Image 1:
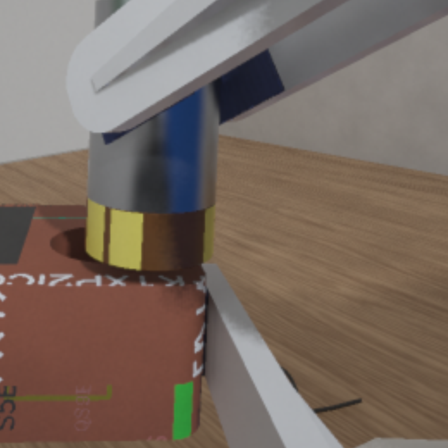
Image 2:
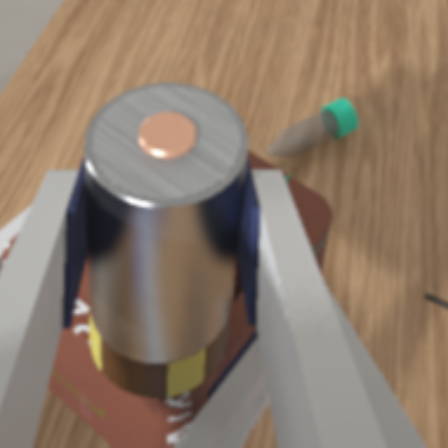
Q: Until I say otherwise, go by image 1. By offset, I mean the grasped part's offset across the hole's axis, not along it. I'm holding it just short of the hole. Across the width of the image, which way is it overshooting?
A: To the right.
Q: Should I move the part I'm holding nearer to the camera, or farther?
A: I should move it farther.
